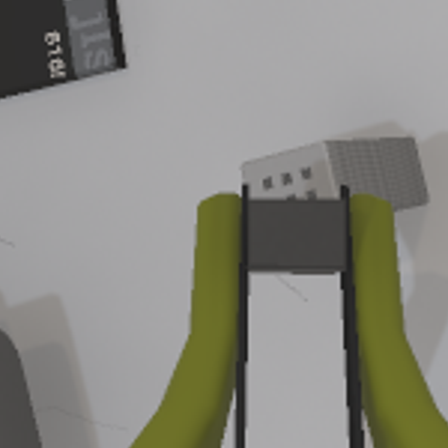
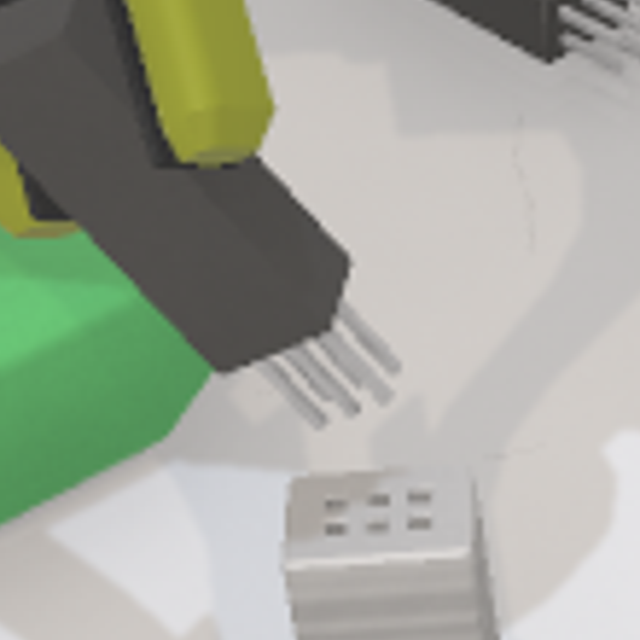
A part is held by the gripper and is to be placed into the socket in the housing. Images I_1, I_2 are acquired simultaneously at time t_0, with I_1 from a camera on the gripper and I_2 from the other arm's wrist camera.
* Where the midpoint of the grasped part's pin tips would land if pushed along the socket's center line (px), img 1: (307, 243)
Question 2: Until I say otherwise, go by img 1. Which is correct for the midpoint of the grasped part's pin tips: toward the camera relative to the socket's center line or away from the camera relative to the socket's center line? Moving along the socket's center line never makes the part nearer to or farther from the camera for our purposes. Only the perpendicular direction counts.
Toward
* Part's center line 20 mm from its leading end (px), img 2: (155, 176)
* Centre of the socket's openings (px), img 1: (288, 190)
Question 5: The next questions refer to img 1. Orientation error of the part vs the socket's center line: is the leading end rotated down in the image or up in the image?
Down
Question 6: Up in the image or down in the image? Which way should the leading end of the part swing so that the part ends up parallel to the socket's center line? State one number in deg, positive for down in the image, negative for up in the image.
-3.0
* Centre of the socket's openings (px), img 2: (378, 511)
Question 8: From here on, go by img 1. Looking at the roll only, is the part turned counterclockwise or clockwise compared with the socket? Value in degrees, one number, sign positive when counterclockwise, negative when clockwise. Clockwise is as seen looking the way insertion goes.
-12.8
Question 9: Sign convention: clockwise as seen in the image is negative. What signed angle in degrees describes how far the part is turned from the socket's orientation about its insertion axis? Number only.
-12.8
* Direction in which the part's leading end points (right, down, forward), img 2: [0.62, 0.68, 0.39]
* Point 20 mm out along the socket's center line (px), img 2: (332, 237)
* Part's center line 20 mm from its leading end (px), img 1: (294, 239)
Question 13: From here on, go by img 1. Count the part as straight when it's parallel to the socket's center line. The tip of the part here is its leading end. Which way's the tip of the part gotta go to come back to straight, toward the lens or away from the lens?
Toward
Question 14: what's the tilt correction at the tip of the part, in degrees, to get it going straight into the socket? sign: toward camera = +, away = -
+29.0°
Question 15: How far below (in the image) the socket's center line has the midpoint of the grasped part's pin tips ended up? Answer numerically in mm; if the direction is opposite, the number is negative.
6.2
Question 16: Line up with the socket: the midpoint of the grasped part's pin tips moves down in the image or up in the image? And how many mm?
Up, 6.2 mm
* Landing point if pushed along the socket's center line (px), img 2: (367, 447)
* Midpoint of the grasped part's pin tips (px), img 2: (359, 397)
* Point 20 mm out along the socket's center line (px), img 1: (196, 200)
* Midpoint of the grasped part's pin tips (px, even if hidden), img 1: (291, 246)
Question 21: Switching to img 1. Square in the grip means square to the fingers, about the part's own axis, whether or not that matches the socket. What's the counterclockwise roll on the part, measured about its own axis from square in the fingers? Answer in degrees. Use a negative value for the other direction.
0.0
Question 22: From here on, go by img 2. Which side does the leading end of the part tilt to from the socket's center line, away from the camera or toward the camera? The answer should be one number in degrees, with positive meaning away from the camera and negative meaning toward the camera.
-3.4
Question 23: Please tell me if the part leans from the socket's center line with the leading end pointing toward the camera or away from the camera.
Toward
